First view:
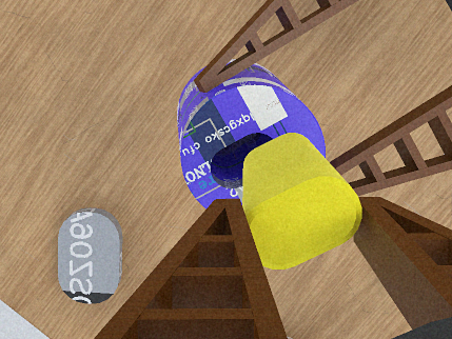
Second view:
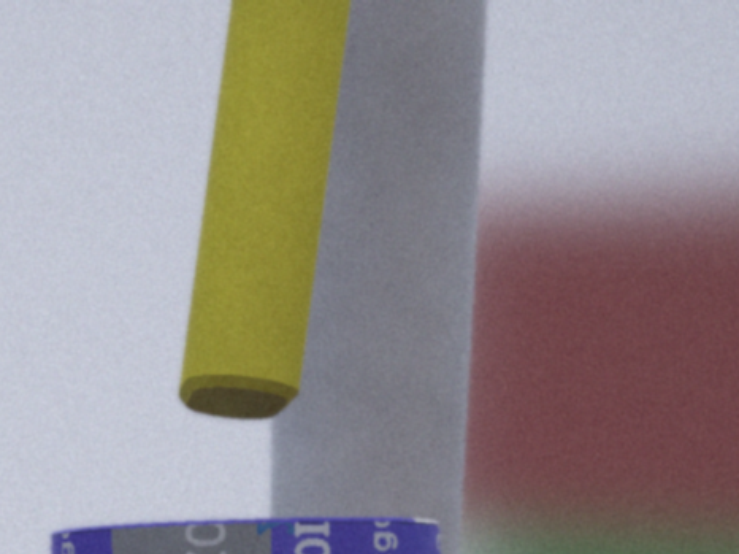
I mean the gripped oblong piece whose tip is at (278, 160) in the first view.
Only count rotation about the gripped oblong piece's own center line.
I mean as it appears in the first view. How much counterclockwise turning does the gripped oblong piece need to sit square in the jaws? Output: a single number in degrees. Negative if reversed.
-26.6

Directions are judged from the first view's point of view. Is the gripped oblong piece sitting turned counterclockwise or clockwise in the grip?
counterclockwise

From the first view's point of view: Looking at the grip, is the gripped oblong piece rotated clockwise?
no

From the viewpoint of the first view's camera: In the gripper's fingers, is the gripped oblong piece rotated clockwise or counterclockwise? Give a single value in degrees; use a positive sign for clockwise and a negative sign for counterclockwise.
-26.6
